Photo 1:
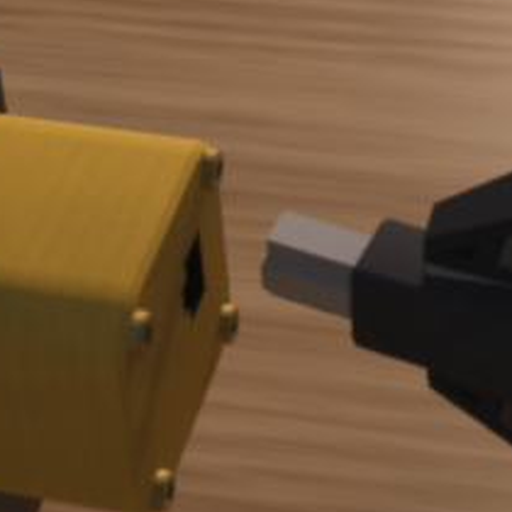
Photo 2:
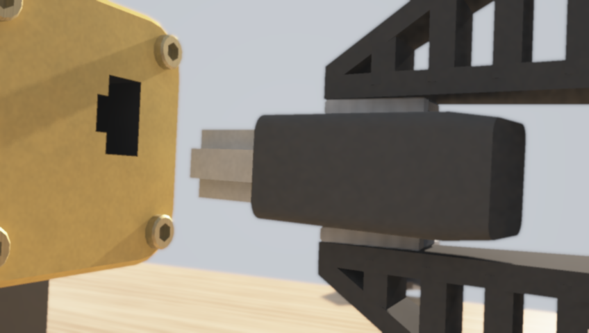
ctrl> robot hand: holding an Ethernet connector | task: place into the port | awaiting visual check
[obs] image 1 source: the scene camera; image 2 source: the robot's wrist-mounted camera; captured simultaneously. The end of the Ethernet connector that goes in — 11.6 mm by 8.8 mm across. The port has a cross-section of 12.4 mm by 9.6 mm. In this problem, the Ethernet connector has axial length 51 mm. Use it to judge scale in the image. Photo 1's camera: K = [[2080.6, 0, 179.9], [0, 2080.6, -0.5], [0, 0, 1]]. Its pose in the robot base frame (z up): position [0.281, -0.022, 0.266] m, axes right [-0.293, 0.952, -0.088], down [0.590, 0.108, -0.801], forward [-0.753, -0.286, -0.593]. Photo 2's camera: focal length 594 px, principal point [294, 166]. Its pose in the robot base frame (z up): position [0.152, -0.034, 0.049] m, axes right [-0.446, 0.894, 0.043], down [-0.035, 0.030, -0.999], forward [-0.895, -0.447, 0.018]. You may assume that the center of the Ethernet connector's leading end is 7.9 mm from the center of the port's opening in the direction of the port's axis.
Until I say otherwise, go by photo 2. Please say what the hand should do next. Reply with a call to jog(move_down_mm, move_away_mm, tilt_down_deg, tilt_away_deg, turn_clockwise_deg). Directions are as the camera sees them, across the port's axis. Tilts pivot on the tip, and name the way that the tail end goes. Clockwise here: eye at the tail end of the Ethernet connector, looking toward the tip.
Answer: jog(-7.6, -13.5, 0, 11, 1)
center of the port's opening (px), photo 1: [195, 276]
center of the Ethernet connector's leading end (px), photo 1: [276, 252]
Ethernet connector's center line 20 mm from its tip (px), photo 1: [400, 290]
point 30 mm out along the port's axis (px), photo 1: [400, 307]
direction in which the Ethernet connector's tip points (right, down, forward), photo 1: [-0.88, -0.23, 0.41]
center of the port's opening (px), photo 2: [123, 116]
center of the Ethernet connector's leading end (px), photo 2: [212, 164]
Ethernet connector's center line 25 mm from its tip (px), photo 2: [332, 170]
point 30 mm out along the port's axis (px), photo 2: [291, 115]
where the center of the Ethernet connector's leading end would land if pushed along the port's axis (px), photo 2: [176, 162]
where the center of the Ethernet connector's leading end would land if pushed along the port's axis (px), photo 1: [225, 244]
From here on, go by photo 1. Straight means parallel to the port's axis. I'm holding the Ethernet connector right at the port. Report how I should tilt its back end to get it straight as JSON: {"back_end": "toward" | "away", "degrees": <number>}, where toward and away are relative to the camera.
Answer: {"back_end": "away", "degrees": 7}
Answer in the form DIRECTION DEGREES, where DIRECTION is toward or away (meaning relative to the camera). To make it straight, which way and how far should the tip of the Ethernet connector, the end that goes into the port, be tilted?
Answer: toward 7
